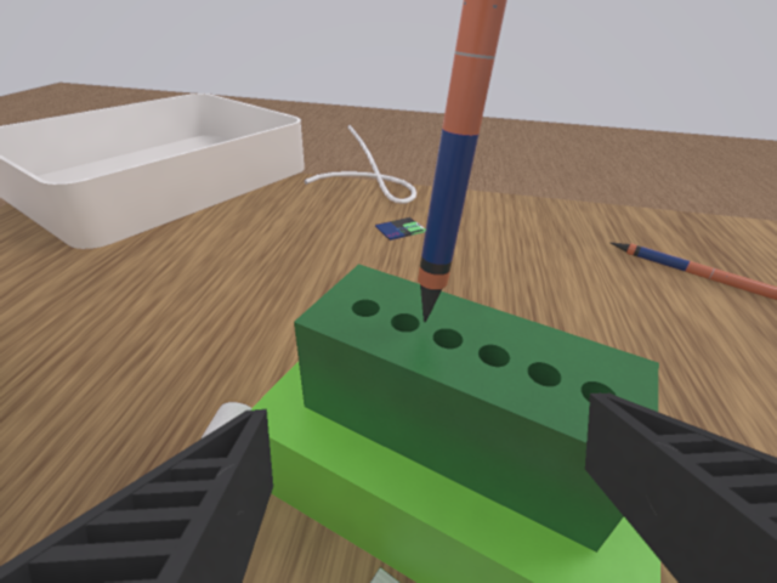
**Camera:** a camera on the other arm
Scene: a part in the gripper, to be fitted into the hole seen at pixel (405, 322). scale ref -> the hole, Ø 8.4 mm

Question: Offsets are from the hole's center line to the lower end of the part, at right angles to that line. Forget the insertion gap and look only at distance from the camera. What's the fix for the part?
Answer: Move it away from the camera.

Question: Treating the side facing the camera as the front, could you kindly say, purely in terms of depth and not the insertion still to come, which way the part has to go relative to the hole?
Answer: Toward the back

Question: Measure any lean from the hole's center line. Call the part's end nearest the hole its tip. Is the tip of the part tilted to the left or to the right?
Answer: The tip is tilted to the left.

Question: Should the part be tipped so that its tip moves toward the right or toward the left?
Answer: Its tip should move toward the right.

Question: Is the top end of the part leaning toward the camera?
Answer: No

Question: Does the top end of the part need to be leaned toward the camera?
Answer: Yes

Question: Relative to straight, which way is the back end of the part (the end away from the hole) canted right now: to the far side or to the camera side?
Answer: Far side

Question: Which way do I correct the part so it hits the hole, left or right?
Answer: left
